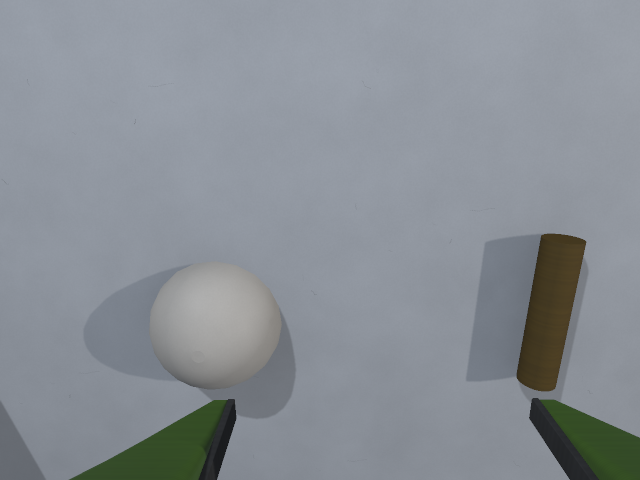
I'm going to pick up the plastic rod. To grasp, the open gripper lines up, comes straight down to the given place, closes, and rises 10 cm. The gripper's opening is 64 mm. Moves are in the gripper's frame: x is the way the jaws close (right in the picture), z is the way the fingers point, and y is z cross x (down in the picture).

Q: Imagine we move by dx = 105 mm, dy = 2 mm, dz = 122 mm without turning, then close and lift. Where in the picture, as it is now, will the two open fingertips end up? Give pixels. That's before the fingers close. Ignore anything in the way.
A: (499, 247) and (630, 245)

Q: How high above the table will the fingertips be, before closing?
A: 10 mm

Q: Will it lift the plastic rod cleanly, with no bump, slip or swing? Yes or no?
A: Yes

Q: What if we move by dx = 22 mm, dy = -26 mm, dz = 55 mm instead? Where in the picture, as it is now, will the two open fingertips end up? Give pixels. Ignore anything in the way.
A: (333, 228) and (530, 225)

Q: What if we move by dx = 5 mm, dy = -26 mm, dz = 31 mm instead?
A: (273, 254) and (508, 251)

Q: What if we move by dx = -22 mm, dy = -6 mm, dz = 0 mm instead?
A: (131, 385) and (426, 384)

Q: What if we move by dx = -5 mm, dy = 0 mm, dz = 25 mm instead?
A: (237, 347) and (467, 345)
